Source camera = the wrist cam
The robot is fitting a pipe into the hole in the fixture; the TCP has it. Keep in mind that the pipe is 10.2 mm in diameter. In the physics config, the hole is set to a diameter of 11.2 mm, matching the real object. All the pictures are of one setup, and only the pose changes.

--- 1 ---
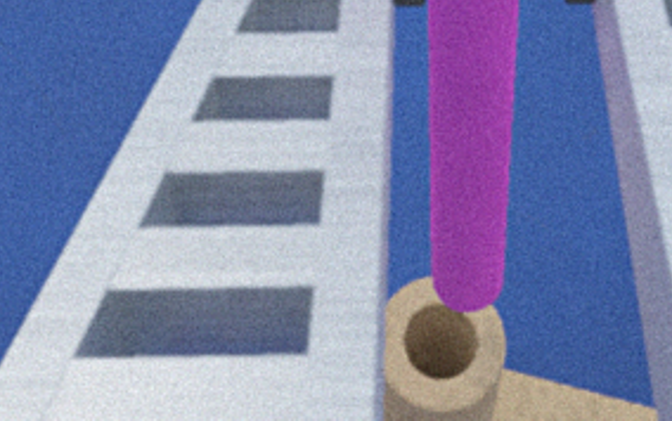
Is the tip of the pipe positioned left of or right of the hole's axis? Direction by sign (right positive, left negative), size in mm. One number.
2.6

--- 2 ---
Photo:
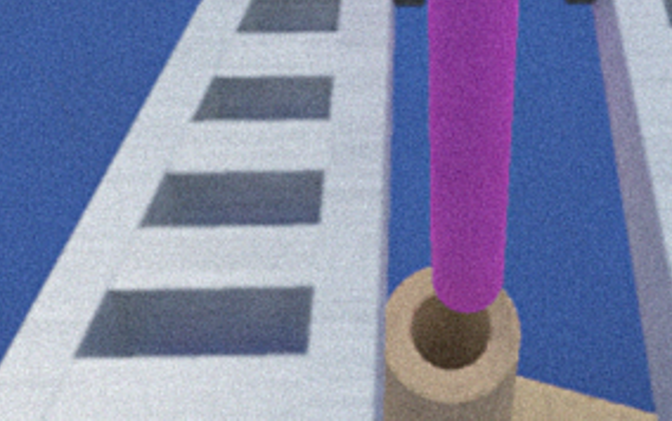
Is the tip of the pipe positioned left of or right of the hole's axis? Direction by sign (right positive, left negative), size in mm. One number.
2.0

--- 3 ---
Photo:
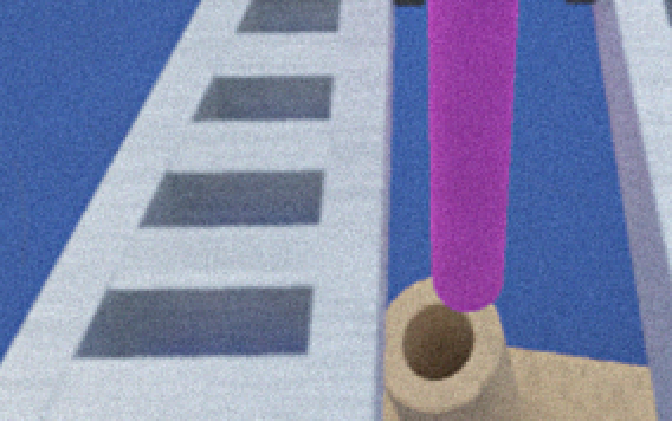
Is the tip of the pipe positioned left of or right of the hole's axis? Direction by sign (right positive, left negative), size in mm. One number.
6.9

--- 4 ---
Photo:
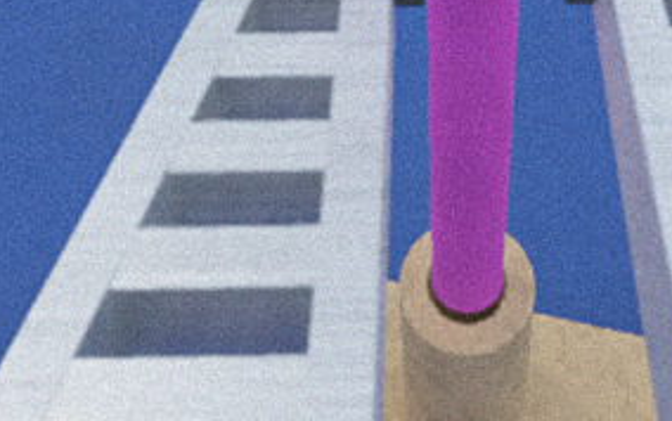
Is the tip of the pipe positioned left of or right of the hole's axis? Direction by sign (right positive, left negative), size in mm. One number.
0.0

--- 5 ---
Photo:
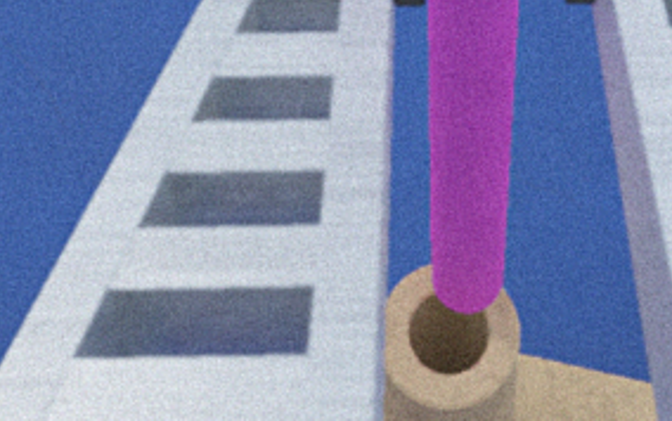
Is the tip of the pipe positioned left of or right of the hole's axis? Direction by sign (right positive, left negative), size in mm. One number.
2.5

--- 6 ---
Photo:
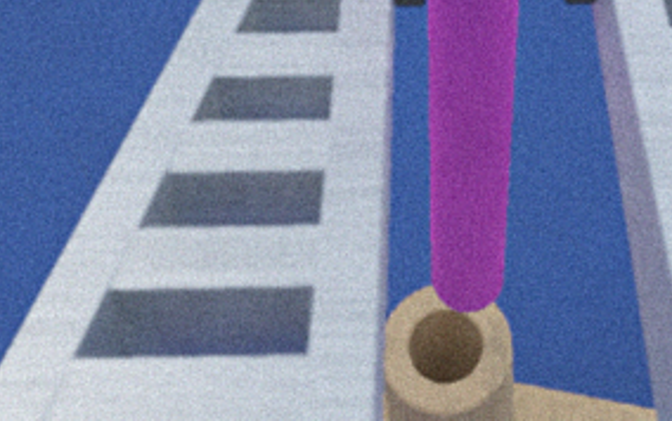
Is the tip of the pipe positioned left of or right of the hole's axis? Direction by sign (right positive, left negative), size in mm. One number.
3.9

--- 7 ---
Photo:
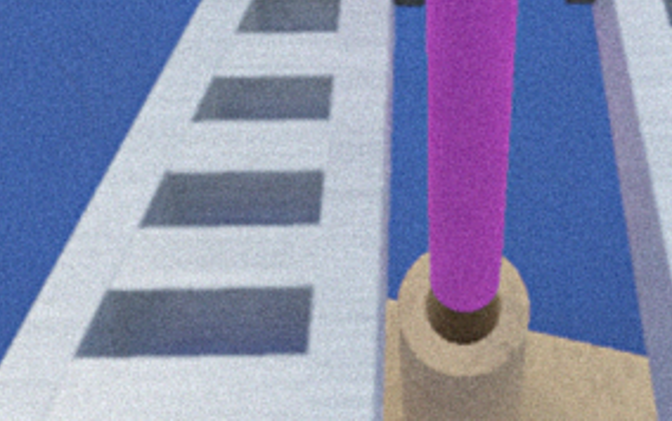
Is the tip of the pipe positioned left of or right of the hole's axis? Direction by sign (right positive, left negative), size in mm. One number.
0.2

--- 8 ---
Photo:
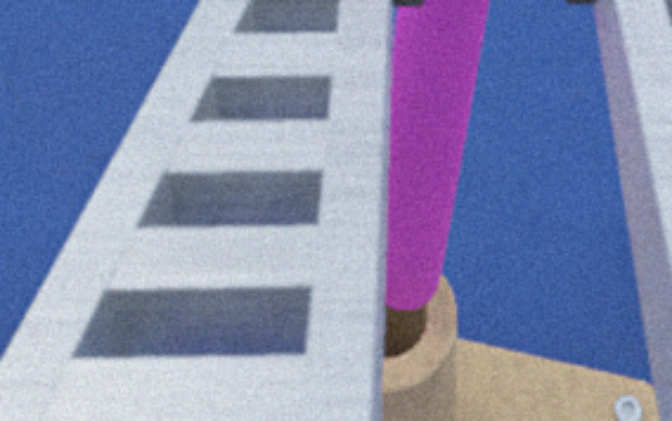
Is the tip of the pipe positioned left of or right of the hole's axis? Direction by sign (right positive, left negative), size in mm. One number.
2.7
